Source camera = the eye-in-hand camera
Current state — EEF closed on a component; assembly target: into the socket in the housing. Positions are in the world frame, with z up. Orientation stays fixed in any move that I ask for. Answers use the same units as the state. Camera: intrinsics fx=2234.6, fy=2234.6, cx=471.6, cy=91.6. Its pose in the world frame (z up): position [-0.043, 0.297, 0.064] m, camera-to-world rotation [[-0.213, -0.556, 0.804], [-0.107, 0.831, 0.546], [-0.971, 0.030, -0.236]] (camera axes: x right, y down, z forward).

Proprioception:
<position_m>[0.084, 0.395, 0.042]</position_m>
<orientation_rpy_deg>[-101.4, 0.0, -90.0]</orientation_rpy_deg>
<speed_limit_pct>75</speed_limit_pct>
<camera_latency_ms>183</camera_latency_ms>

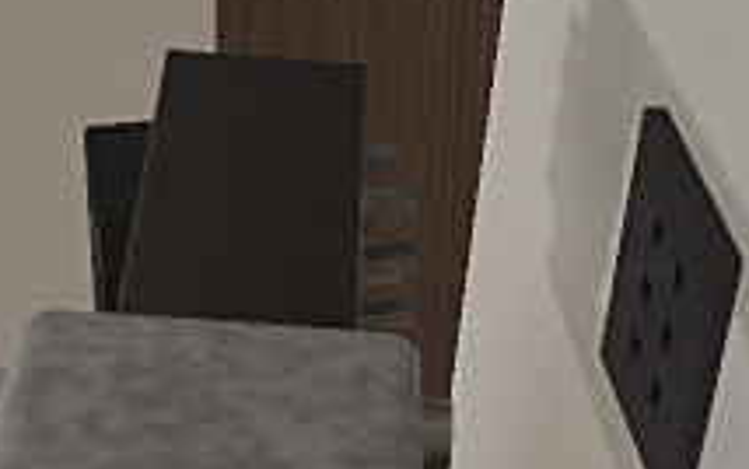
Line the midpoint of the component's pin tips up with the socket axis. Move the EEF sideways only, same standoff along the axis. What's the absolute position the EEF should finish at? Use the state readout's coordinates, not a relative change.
[0.073, 0.394, 0.042]
